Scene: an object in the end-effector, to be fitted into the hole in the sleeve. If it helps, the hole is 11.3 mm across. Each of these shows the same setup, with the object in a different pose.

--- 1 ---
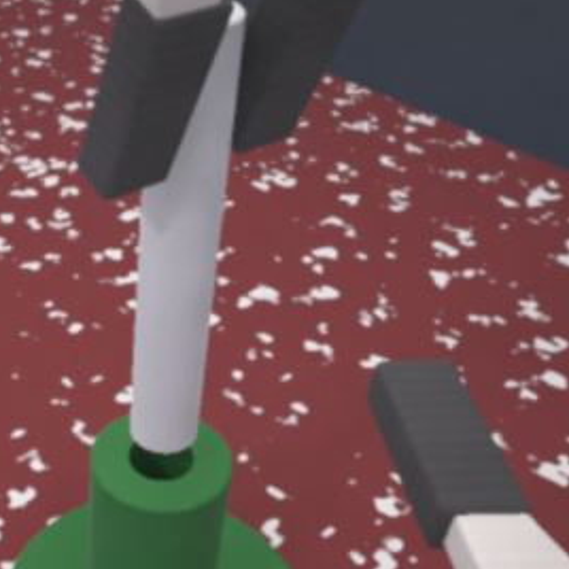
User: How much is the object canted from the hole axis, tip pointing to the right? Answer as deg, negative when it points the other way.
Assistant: 0
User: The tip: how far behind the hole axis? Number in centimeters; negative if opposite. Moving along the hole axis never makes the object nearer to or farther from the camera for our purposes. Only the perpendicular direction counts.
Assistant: 0.0
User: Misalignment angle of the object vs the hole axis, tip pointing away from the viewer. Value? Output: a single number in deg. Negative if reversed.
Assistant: 0

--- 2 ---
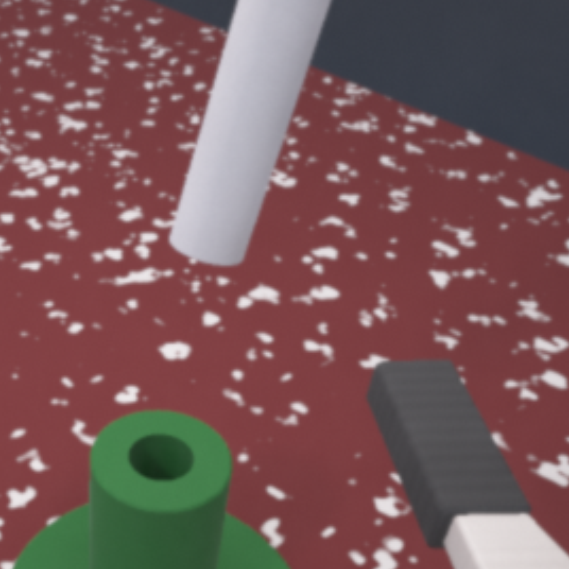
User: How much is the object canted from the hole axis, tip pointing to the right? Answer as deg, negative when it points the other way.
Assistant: -11
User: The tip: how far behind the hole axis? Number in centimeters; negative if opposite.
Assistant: 0.5
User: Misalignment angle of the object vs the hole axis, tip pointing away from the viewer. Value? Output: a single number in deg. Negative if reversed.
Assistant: -11

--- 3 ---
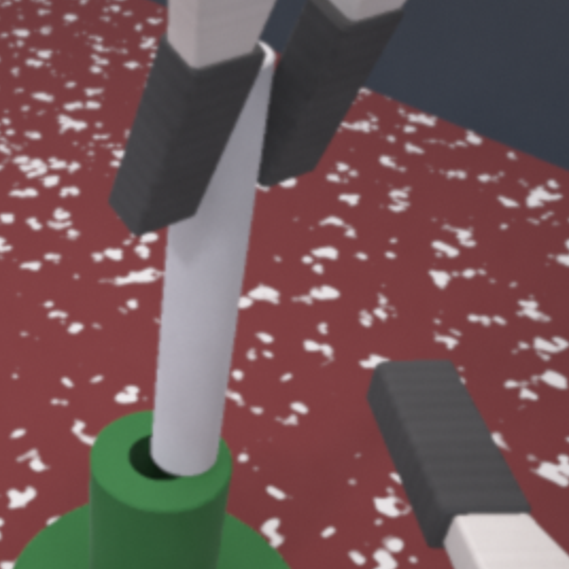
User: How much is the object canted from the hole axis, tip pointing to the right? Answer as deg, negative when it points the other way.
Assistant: 0
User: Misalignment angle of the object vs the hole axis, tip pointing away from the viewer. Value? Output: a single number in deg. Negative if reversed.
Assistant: 0

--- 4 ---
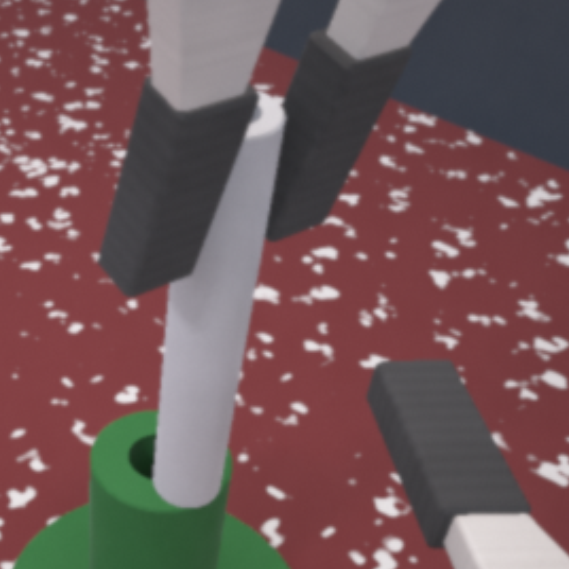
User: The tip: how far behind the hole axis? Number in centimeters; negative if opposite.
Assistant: -0.5
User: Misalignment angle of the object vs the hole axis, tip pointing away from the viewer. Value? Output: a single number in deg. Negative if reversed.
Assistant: 6

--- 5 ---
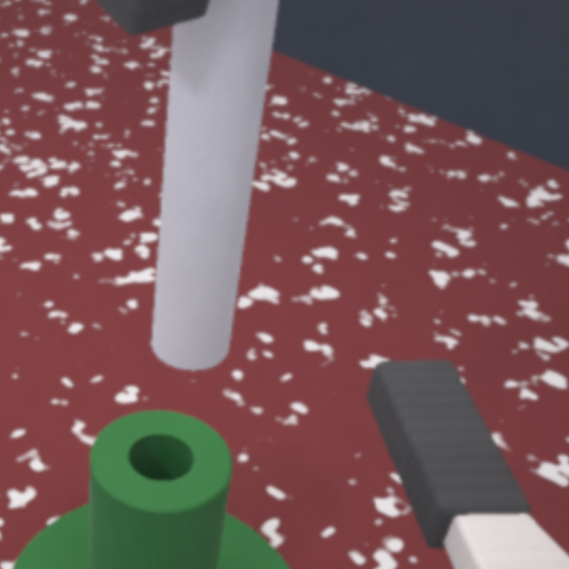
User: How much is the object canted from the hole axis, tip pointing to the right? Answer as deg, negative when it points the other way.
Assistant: 0
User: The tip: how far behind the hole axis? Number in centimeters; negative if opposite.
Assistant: -0.5
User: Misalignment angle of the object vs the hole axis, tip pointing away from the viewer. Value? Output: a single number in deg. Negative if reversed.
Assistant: 2
